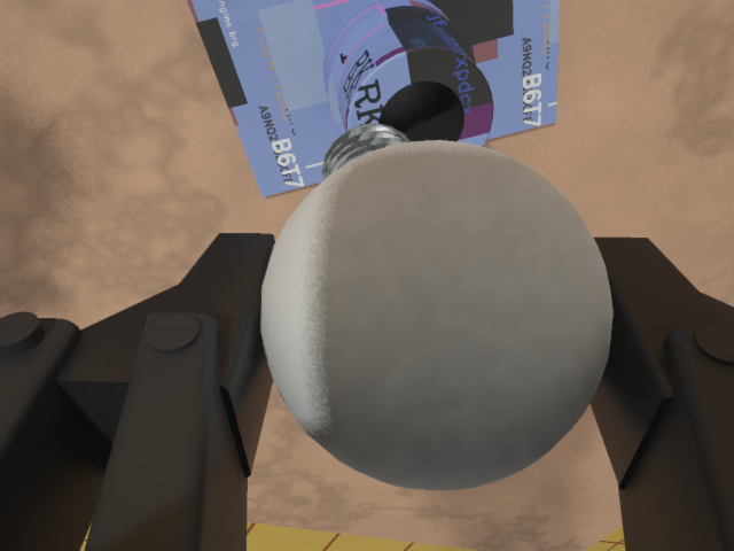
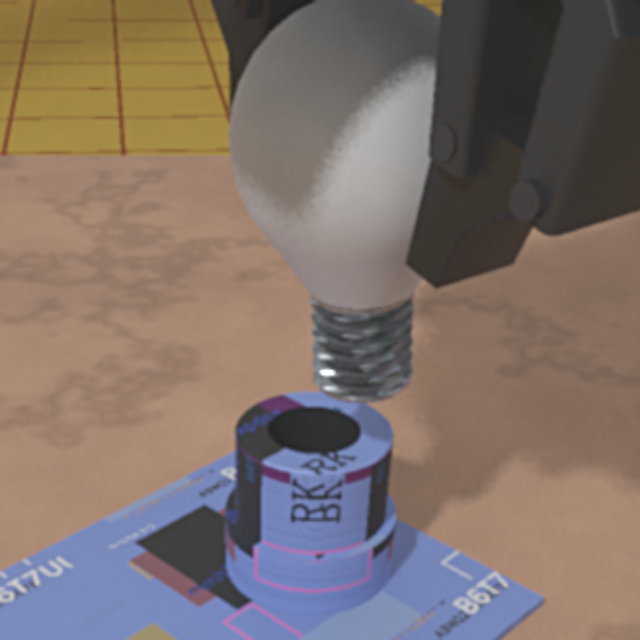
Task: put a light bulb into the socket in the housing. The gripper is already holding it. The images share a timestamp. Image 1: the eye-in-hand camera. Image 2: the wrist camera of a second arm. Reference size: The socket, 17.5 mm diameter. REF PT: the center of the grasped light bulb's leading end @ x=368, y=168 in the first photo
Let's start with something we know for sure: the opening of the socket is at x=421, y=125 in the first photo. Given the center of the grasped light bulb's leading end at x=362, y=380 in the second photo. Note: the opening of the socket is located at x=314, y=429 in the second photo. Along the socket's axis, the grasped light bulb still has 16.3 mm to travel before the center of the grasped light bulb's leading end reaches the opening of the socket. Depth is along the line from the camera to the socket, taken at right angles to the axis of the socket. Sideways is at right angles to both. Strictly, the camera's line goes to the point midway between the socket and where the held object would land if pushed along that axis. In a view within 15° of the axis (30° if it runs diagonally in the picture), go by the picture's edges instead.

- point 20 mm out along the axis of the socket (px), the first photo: x=447, y=174
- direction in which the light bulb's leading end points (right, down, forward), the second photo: [0.04, 0.77, 0.64]
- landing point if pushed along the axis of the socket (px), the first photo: x=356, y=128
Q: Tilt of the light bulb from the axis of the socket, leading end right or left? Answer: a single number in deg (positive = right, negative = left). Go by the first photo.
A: -3
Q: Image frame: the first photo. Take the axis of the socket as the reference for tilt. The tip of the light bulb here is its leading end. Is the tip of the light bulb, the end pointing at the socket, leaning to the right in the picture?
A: No
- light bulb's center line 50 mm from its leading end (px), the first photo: x=458, y=378
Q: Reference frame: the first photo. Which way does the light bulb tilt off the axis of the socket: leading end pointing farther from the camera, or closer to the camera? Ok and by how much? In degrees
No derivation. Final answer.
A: farther, 3°
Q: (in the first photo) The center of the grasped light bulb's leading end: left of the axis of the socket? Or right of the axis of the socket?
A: left
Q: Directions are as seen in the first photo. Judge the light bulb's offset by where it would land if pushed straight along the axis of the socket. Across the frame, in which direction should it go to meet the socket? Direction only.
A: right
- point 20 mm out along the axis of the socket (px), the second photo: x=319, y=330
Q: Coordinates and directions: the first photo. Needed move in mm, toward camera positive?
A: -5.2 mm
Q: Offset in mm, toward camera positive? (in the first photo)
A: 5.2 mm
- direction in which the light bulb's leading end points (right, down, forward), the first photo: [-0.17, -0.58, 0.80]
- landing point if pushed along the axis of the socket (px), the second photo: x=356, y=461
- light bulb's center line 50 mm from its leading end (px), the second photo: x=361, y=63
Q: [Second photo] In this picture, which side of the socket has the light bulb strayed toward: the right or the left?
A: It has strayed toward the right.
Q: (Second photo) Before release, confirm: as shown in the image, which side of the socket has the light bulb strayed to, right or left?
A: Right
